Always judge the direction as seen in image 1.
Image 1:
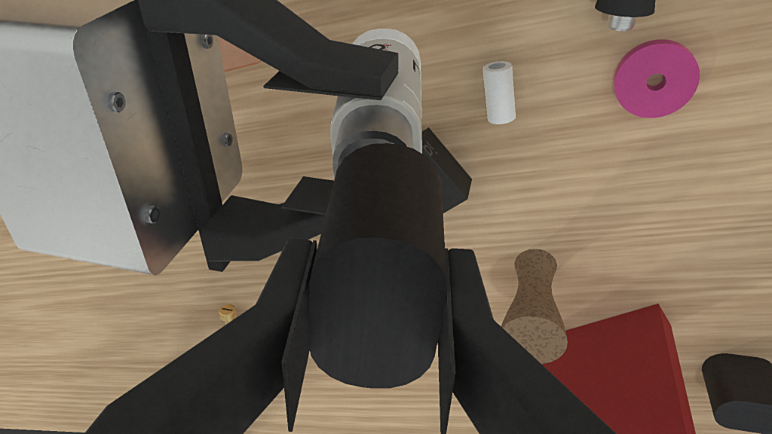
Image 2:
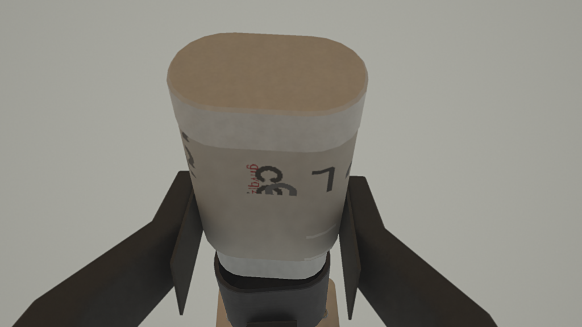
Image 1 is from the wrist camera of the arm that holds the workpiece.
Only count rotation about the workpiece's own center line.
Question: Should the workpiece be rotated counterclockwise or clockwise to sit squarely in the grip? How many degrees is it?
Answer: counterclockwise, 3°

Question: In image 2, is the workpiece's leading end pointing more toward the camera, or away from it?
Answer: toward

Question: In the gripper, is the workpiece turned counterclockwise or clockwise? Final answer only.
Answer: clockwise
